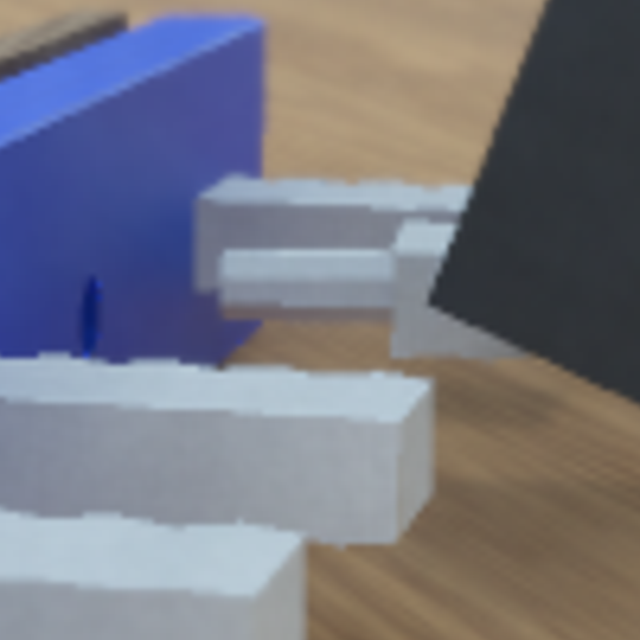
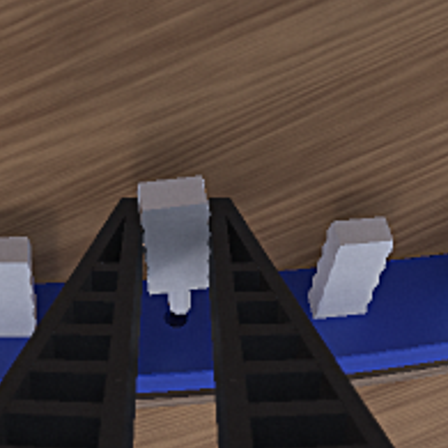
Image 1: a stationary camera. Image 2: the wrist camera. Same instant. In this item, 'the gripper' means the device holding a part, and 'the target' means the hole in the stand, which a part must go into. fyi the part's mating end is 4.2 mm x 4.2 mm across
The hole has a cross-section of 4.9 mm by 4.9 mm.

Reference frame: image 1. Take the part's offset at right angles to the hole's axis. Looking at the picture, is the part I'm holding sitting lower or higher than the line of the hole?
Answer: higher
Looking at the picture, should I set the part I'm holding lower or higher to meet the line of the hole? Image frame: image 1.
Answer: lower
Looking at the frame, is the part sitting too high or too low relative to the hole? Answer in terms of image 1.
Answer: Too high
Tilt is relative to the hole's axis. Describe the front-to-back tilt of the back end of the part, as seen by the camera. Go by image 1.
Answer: Leaning away from the camera
